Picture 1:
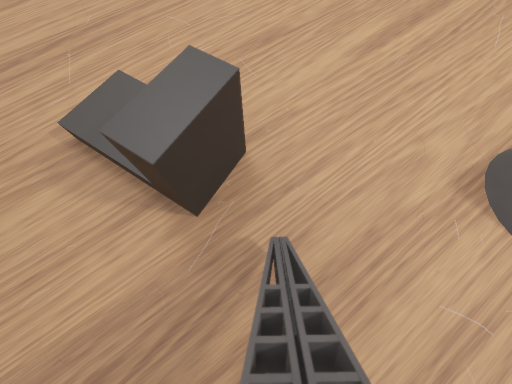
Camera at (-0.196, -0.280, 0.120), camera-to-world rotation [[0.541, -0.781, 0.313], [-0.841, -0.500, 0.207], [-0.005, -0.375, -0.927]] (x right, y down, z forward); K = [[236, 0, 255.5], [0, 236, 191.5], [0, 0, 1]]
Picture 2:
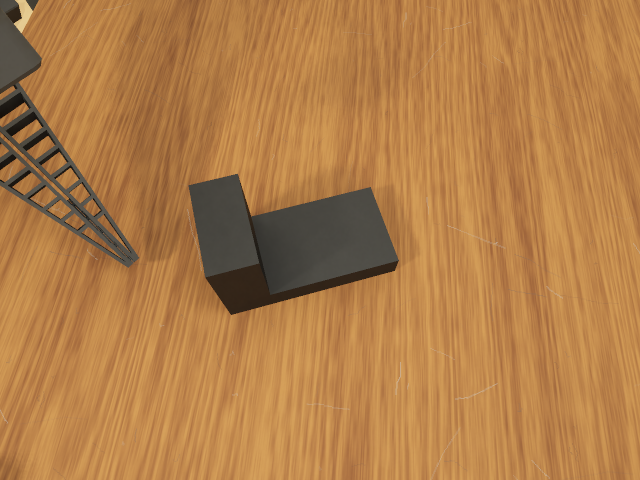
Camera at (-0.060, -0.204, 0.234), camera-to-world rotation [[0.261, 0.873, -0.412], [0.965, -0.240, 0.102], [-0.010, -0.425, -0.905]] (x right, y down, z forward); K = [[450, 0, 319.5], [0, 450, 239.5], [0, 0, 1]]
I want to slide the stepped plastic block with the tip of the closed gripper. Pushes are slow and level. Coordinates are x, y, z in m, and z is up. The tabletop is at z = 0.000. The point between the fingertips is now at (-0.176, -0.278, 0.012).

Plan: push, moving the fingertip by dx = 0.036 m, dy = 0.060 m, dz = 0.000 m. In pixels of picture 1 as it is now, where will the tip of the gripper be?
(219, 130)

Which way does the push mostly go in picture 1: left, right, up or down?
up

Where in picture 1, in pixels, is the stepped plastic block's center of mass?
(167, 136)

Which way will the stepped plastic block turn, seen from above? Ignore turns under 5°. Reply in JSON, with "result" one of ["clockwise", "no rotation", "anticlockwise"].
{"result": "anticlockwise"}
